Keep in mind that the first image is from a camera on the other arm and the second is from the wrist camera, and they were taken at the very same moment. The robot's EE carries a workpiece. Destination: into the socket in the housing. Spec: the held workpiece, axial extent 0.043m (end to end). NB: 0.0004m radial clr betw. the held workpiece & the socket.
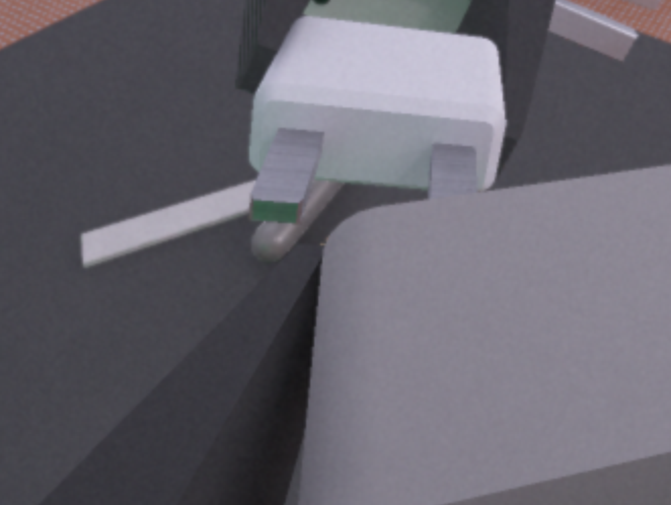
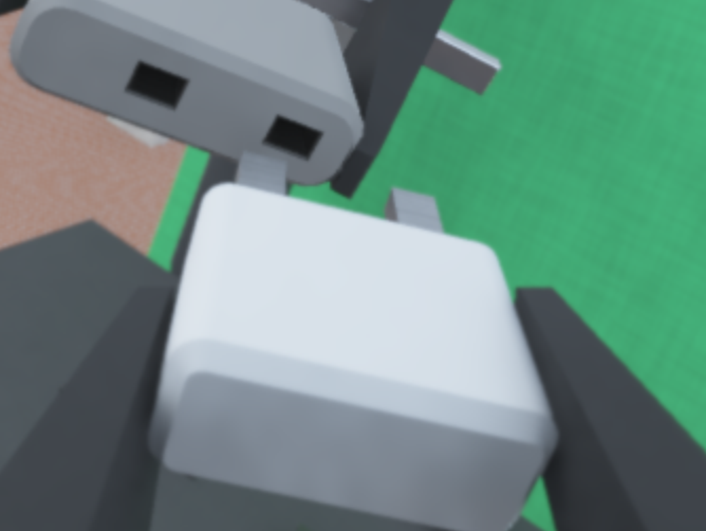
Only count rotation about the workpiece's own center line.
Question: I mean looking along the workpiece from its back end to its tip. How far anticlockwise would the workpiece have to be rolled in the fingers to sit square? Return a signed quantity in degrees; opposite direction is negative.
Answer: 16
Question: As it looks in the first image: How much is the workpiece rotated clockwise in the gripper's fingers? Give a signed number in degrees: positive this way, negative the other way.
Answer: -16
